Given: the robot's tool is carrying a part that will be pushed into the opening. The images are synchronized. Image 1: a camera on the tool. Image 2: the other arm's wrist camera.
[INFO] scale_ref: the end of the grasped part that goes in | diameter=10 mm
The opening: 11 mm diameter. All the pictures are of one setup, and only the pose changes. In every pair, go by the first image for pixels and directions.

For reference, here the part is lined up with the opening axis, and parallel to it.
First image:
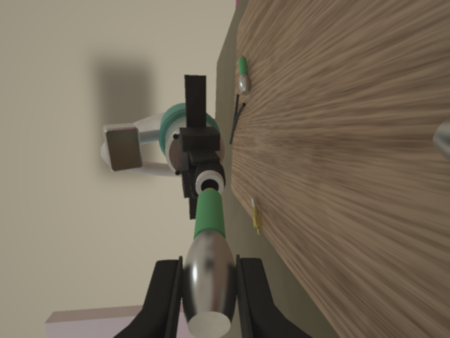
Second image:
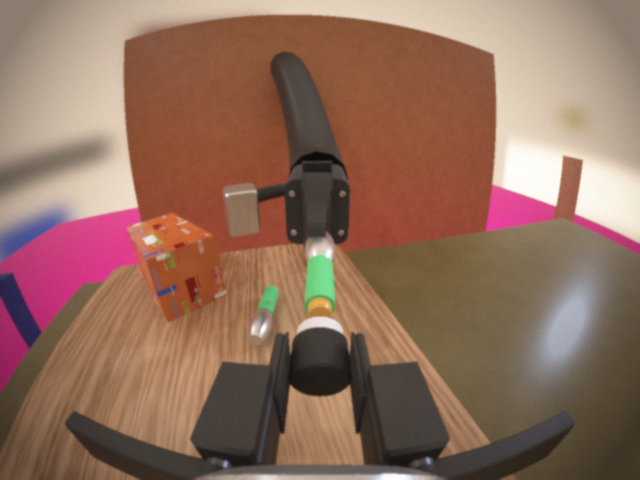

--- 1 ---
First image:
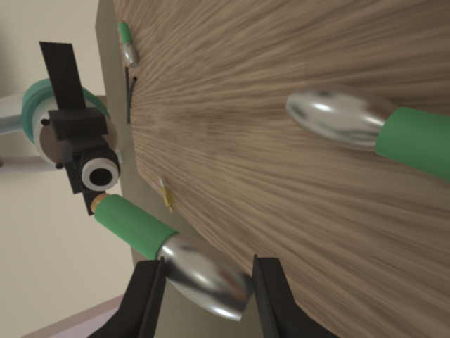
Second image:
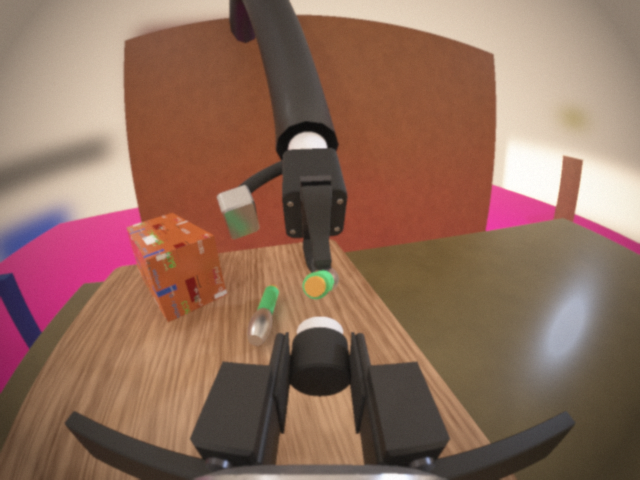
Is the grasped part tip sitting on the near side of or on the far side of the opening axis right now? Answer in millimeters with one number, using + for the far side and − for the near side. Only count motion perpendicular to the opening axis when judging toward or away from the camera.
-2.6
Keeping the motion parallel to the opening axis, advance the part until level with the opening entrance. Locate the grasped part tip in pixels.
(99, 173)
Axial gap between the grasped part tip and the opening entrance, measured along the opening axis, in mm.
30.4 mm

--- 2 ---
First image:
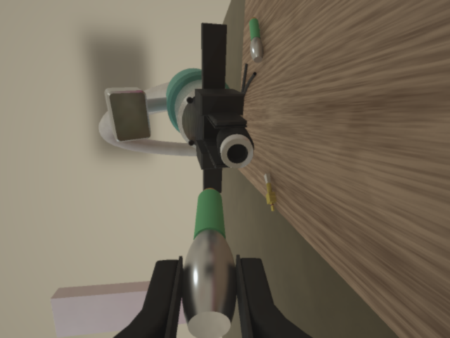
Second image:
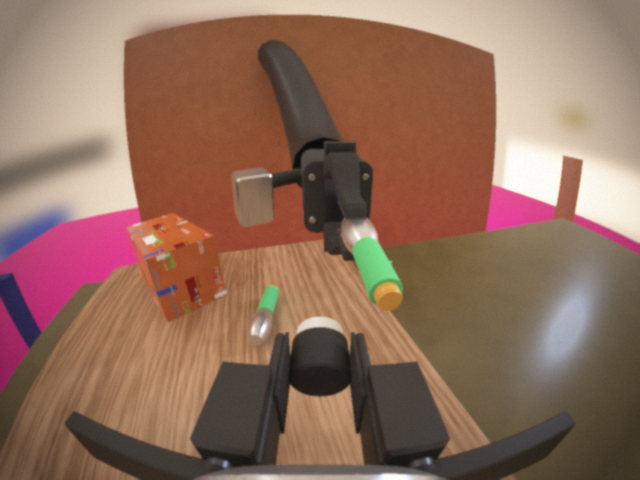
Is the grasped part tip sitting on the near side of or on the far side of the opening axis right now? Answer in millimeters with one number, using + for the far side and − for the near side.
23.7
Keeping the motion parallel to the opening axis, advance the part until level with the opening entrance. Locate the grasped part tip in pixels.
(209, 194)
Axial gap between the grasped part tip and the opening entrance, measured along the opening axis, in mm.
0.7 mm
